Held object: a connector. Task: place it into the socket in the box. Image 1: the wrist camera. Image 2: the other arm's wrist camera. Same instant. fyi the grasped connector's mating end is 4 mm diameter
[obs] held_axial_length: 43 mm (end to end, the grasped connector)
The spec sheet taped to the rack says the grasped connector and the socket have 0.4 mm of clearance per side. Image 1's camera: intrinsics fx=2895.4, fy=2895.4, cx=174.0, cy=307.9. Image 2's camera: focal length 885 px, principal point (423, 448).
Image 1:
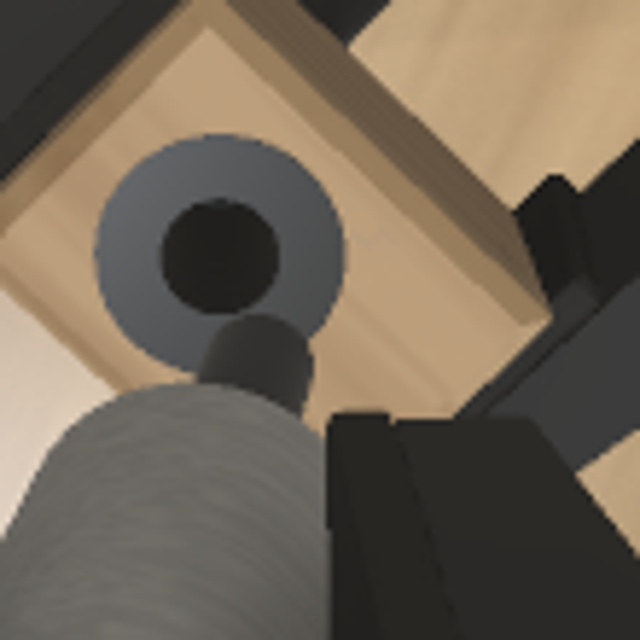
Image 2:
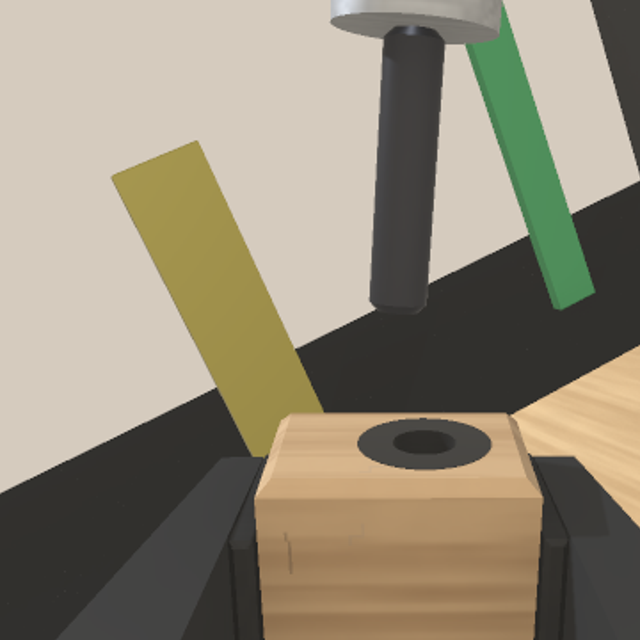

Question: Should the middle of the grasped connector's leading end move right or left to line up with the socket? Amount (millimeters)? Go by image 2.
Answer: right, 2.0 mm
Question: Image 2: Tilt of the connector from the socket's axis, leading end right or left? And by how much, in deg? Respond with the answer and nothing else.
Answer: left, 4 degrees
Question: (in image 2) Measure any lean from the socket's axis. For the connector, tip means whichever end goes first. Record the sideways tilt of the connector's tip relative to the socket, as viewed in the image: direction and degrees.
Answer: Left, 4°
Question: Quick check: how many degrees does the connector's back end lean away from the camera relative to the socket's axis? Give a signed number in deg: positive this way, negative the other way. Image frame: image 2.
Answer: 6
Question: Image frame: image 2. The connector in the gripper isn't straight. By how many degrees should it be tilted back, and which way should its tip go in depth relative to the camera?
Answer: 6°, tip away from the camera
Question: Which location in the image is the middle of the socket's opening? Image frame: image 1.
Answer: (220, 257)
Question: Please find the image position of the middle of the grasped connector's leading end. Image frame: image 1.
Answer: (261, 361)
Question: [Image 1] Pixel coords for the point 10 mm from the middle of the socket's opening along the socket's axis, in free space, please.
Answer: (219, 328)
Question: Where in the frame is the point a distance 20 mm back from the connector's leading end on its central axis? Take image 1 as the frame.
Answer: (186, 575)
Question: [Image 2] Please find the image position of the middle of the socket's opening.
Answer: (424, 442)
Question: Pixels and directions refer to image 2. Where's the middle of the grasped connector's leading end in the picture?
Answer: (397, 311)
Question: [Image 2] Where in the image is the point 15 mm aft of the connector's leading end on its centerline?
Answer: (411, 80)
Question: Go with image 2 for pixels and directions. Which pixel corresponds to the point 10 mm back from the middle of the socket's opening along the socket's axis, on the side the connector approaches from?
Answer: (425, 310)
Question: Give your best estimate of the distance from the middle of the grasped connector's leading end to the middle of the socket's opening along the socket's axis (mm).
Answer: 9.9 mm
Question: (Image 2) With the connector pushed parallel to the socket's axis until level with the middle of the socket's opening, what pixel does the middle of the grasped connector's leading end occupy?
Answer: (397, 443)
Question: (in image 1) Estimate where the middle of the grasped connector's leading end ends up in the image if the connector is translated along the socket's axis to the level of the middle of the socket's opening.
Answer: (258, 288)
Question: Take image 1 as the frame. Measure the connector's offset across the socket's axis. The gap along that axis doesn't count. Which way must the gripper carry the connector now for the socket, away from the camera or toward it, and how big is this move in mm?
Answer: Toward the camera, 1.3 mm.
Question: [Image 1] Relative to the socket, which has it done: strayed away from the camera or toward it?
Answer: away
